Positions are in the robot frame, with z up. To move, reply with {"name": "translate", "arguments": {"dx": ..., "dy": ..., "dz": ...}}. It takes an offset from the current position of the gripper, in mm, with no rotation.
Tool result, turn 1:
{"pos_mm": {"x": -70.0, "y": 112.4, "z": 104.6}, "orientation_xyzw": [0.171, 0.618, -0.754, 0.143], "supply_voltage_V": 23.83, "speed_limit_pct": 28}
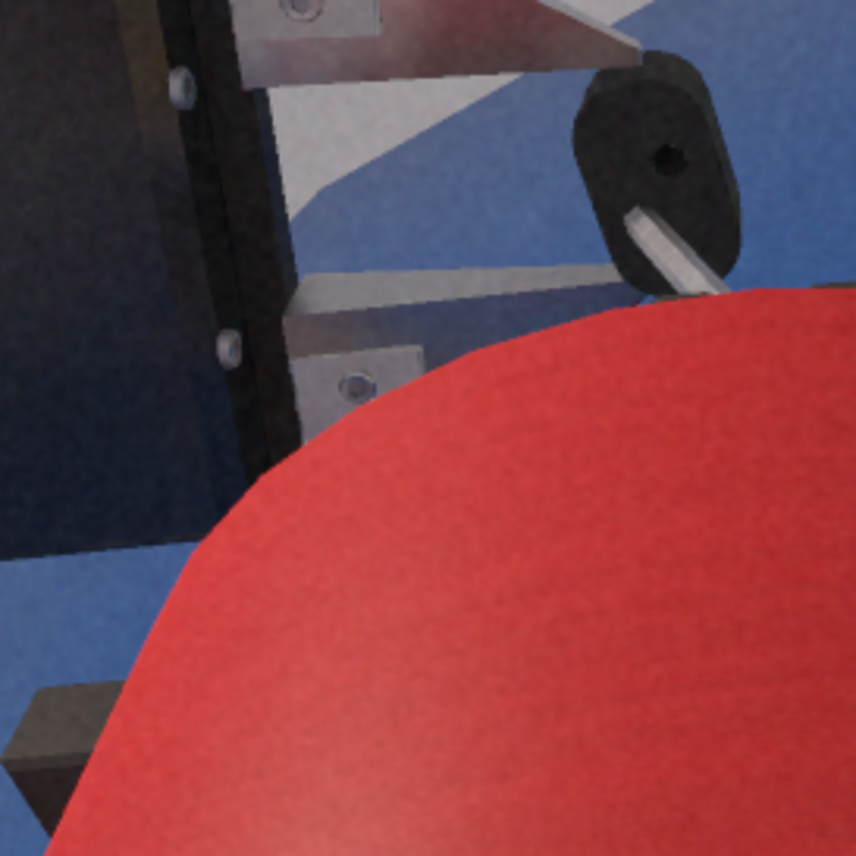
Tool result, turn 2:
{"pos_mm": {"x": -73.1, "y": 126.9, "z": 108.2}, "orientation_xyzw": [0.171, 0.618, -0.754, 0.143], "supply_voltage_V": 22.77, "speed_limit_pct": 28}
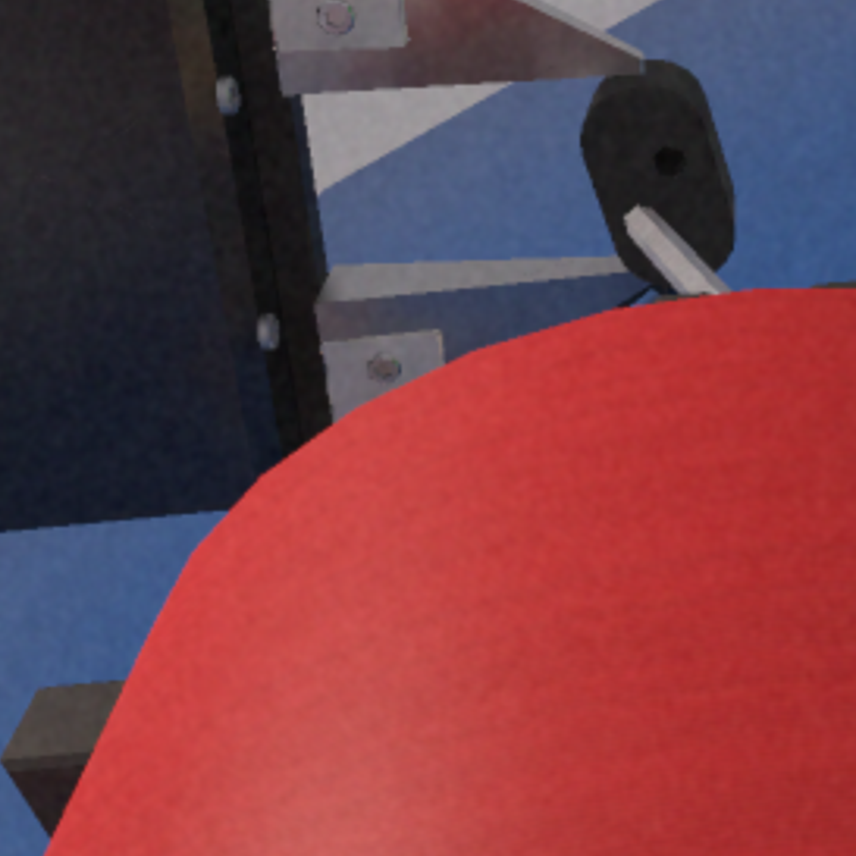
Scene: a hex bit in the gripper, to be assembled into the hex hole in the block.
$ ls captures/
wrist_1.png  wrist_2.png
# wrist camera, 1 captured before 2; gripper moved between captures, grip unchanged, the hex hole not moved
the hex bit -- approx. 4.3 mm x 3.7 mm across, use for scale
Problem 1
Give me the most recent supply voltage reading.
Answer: 22.77 V
